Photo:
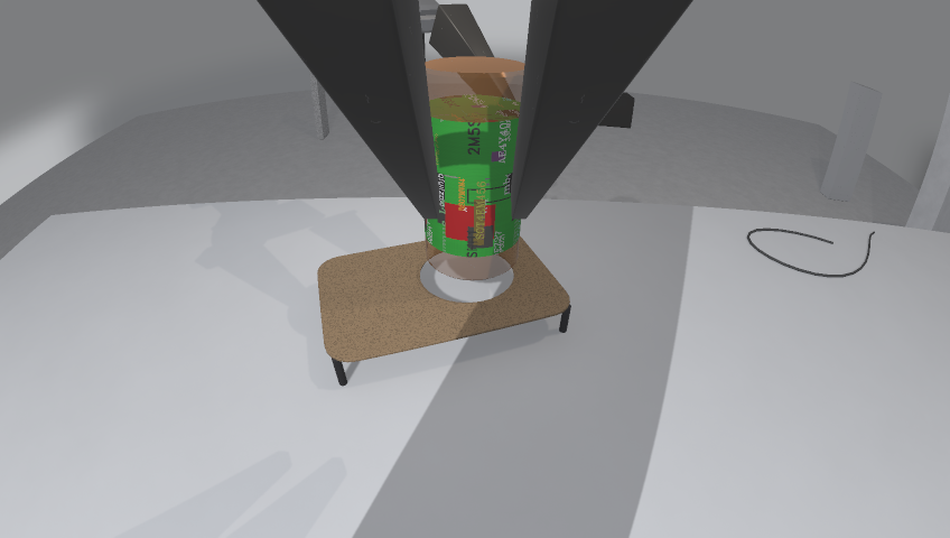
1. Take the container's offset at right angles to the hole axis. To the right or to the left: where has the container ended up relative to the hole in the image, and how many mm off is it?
To the right, 3.5 mm
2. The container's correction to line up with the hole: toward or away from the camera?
Toward
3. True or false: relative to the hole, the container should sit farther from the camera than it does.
False
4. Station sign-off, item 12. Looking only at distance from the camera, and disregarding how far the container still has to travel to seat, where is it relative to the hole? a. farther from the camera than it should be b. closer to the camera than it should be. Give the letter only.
a
